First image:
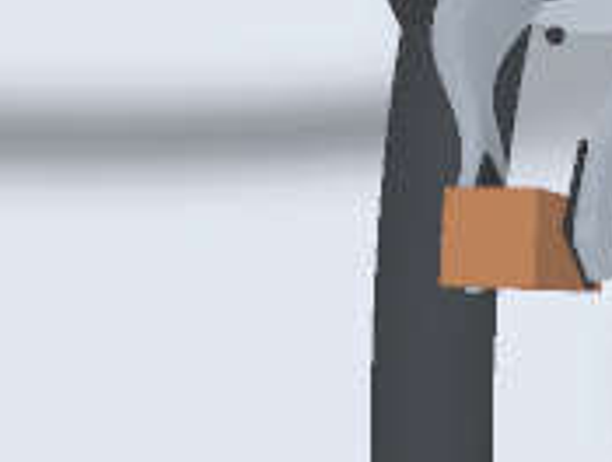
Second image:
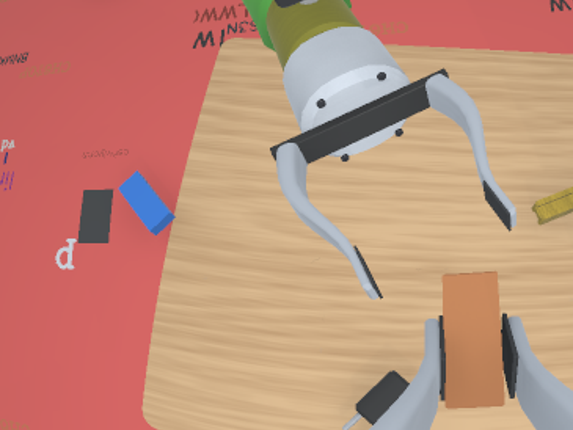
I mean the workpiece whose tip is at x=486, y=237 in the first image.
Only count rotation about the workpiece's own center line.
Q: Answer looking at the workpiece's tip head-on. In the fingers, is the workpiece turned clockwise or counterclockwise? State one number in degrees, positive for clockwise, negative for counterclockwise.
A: 7
